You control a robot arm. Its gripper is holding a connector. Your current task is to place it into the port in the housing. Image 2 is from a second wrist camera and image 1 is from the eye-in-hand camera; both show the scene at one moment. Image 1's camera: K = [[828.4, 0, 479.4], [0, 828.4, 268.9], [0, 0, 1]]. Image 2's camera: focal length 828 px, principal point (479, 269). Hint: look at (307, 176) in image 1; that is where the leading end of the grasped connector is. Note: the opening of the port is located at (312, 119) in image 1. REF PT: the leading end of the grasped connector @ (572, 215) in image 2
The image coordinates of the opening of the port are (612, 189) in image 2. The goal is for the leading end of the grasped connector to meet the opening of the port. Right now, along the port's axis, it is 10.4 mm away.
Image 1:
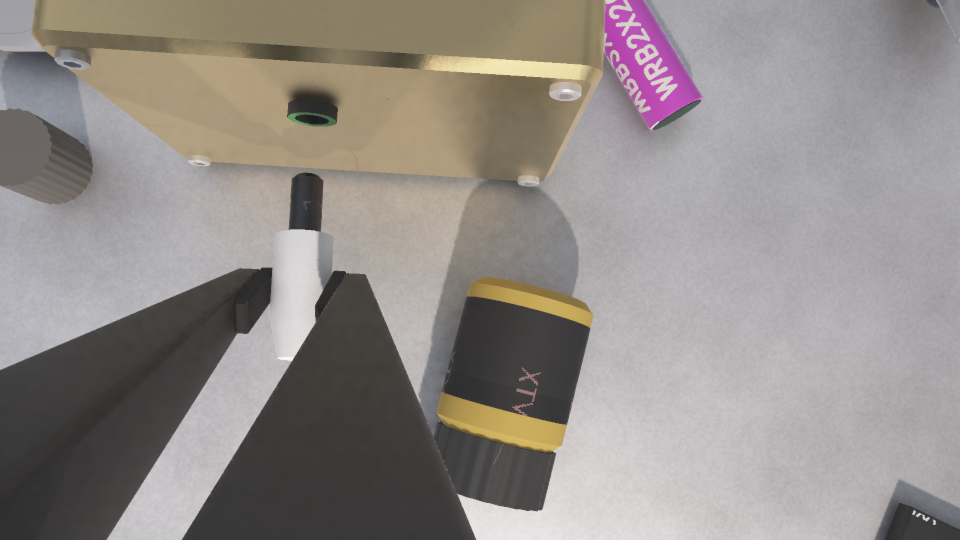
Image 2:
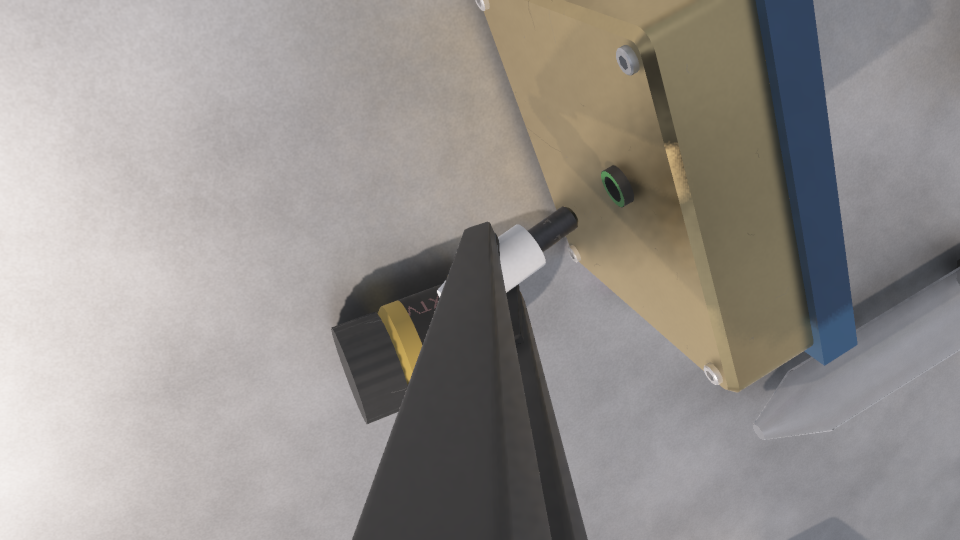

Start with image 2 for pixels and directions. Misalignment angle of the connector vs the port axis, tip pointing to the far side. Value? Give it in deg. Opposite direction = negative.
3

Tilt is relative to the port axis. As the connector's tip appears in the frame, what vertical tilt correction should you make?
Tip tilted down

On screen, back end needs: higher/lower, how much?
Higher, 5°

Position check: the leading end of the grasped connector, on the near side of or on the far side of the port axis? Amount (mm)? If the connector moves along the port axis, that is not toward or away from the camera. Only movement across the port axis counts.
0.5 mm to the near side

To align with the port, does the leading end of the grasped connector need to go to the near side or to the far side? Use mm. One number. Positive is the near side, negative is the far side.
-0.5

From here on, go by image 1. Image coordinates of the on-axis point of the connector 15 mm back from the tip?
(303, 259)

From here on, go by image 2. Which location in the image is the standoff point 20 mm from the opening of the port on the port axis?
(531, 235)

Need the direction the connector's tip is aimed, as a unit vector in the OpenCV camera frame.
[0.80, -0.56, 0.20]

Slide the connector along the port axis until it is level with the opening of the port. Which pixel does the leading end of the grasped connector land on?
(614, 191)

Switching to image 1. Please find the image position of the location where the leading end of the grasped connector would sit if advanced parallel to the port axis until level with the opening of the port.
(312, 118)
